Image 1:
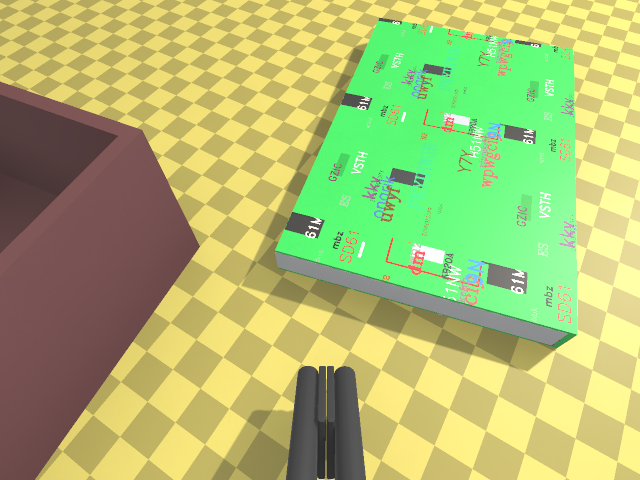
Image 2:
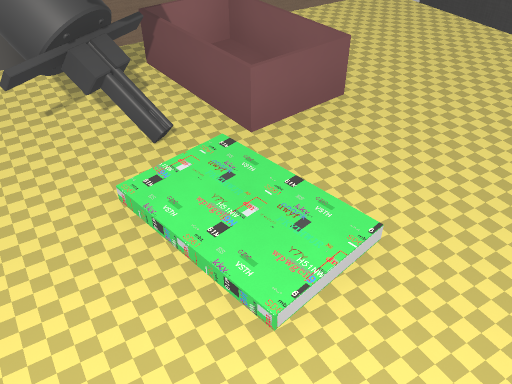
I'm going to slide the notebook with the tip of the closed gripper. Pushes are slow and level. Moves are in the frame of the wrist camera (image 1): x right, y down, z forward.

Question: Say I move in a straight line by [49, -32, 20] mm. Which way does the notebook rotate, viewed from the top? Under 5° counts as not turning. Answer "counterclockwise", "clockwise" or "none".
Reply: counterclockwise

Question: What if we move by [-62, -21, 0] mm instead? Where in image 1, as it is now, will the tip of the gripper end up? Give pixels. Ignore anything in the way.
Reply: [97, 313]

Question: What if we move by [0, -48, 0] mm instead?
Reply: [326, 215]

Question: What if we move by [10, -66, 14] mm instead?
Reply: [358, 158]

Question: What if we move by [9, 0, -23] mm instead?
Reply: [369, 431]
